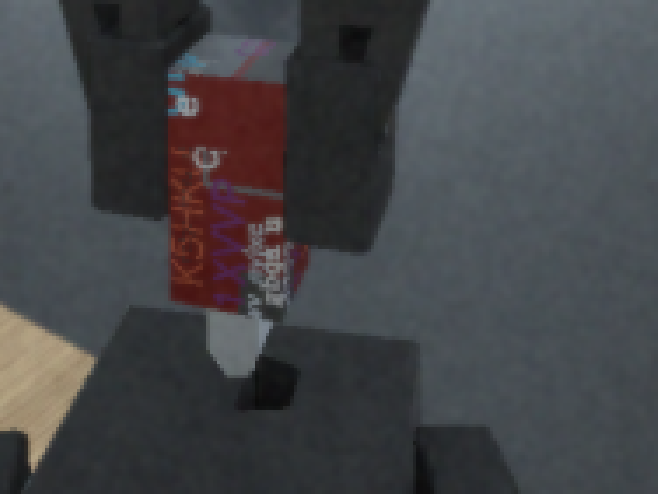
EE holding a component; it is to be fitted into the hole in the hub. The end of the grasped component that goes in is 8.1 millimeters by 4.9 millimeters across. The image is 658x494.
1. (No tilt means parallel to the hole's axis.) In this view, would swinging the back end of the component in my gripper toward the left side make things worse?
No

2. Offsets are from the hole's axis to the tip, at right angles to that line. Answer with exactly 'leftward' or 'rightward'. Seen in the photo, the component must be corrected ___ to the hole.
rightward

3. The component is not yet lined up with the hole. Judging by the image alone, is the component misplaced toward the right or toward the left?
Toward the left

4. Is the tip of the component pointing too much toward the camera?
Yes

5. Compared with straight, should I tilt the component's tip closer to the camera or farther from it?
Farther from the camera.

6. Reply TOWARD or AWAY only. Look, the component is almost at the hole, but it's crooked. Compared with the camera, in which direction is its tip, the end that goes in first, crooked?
TOWARD
